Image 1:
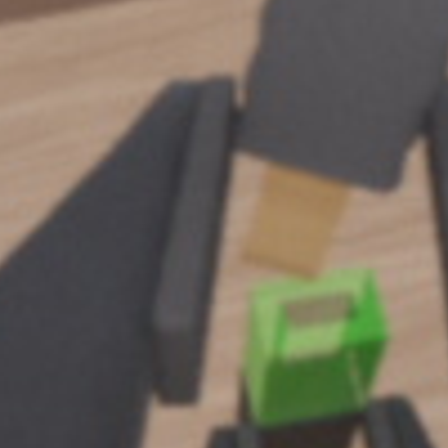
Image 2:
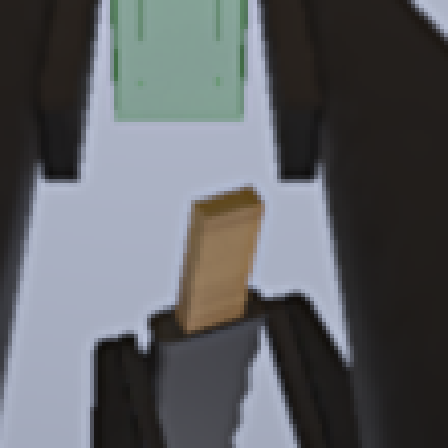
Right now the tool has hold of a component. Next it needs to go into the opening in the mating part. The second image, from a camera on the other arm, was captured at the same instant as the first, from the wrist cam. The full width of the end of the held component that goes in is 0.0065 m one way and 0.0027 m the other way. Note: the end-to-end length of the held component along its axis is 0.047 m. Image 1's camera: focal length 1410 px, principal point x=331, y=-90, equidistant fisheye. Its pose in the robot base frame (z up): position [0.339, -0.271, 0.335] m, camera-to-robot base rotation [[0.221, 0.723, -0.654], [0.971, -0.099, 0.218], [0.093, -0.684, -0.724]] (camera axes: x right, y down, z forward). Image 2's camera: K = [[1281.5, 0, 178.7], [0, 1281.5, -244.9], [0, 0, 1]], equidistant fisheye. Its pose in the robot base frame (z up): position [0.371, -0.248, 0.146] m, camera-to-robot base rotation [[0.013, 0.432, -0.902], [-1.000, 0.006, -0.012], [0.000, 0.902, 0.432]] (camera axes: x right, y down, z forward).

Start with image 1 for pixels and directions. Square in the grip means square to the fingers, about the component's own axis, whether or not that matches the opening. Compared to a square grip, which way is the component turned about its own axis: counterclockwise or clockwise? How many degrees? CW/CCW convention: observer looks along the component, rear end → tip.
12° clockwise
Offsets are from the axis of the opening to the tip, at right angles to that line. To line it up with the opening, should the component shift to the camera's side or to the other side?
the other side
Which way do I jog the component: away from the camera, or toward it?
away
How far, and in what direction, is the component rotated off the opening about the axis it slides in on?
26 degrees clockwise
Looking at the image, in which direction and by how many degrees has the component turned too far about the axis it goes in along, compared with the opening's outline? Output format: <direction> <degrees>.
clockwise 26
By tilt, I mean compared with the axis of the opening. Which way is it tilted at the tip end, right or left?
left
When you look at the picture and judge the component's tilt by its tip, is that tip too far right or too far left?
The tip is too far left.
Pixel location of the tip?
x=279, y=259
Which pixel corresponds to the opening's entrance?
x=319, y=310
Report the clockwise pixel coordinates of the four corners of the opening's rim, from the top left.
x=279, y=301, x=351, y=289, x=359, y=318, x=286, y=330
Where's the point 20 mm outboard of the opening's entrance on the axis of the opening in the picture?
x=342, y=200
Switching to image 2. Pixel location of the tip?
x=229, y=201
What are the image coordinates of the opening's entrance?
x=179, y=94
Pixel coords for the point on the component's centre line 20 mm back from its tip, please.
x=204, y=334
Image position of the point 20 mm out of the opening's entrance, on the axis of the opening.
x=179, y=249
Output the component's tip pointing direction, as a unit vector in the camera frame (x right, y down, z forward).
[0.10, -0.91, -0.41]
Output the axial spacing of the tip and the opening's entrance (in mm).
13
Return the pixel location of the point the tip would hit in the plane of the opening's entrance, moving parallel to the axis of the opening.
x=232, y=99
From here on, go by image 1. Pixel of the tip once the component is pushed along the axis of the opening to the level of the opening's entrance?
x=269, y=324
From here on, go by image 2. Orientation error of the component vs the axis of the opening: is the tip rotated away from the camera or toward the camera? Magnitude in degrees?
0°
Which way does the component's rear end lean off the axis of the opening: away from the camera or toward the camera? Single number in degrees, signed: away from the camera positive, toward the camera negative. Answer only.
0
